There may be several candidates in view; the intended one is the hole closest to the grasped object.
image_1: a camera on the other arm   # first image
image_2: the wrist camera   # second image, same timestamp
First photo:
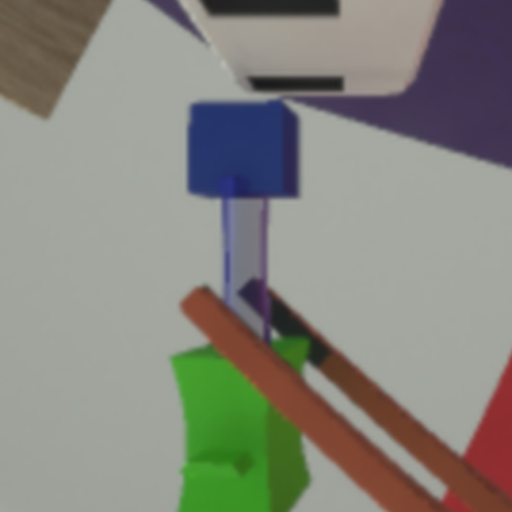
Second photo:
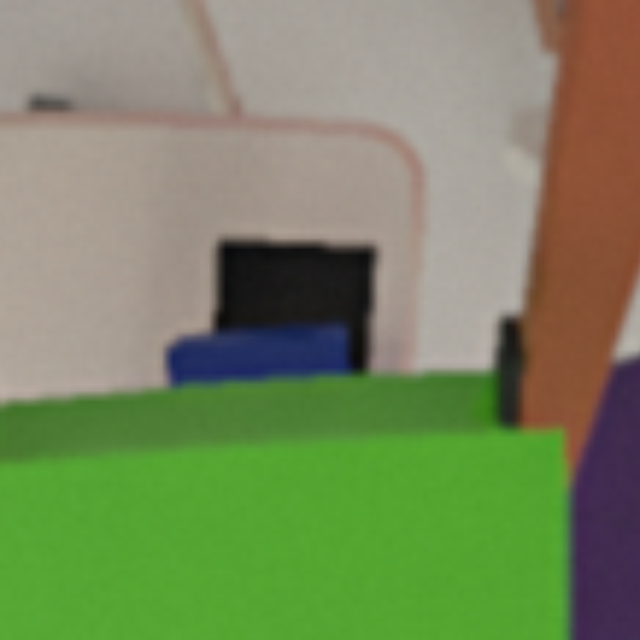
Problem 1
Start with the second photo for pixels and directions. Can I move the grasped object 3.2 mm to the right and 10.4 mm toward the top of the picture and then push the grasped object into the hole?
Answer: Not yet. Twist the grasped object 6.7 degrees clockwise, as seen from its tail end. Then make that move, and guide it straight in.
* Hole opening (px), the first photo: (296,84)
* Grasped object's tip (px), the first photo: (246,108)
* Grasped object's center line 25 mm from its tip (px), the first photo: (246,225)
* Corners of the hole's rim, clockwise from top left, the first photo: (245,75), (342,76), (343,92), (254,92)
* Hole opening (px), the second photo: (293,320)
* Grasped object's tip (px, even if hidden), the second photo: (267,407)
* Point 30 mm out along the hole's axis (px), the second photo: (290,346)
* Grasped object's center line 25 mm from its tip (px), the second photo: (258,441)
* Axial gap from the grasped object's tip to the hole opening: 5.7 mm
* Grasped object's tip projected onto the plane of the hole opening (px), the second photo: (268,401)
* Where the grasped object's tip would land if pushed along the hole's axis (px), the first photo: (247,82)
